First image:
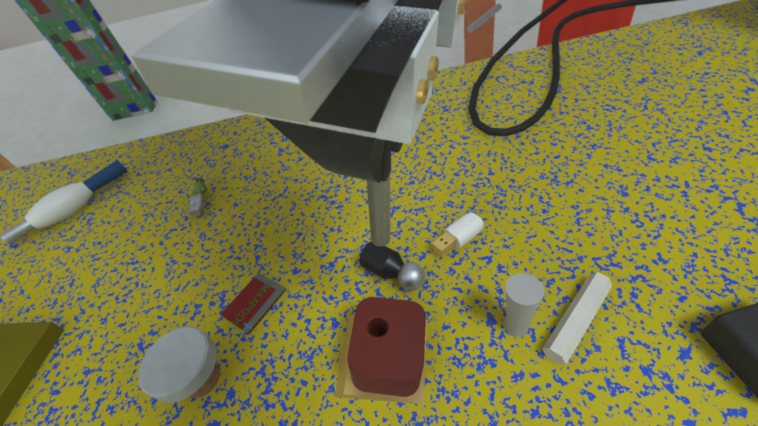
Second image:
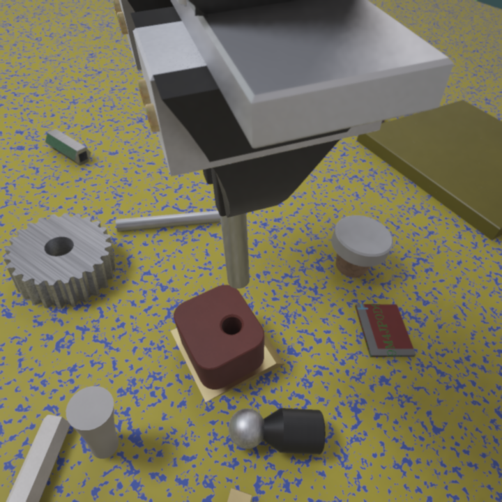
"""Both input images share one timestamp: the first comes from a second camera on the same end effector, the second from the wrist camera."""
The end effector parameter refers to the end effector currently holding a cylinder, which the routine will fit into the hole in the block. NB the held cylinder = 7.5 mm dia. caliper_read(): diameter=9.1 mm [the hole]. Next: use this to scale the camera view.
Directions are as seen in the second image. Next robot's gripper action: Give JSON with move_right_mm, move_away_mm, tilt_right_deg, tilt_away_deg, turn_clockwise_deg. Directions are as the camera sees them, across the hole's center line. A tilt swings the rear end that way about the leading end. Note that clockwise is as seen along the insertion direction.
{"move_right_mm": -4.3, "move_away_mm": 11.4, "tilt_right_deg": 0, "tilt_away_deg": -1, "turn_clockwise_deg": 0}
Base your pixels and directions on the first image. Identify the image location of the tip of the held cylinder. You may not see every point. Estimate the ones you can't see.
x=380, y=238
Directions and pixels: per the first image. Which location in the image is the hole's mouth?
x=377, y=326
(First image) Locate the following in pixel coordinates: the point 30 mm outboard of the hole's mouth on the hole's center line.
x=376, y=293
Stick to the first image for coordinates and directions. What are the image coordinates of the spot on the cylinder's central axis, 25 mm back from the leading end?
x=378, y=192
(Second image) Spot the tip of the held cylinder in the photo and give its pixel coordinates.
x=238, y=279
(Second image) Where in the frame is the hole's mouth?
x=231, y=324
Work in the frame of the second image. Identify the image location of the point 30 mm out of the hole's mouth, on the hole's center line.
x=227, y=286
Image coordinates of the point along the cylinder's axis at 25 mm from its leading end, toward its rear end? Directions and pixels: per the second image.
x=234, y=228
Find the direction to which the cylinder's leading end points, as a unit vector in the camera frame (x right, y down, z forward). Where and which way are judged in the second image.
[0.03, 0.65, 0.76]
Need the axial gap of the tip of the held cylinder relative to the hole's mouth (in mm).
49.6 mm
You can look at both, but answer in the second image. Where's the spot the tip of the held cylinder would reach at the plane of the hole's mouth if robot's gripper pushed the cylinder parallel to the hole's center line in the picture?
x=244, y=347
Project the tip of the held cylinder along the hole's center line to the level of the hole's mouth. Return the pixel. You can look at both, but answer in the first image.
x=381, y=302
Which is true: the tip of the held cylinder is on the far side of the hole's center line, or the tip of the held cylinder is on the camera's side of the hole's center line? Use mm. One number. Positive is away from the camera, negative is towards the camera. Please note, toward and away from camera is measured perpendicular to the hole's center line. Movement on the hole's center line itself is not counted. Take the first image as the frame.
12.0
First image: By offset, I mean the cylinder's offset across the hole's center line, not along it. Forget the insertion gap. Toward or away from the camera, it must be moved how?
Toward the camera
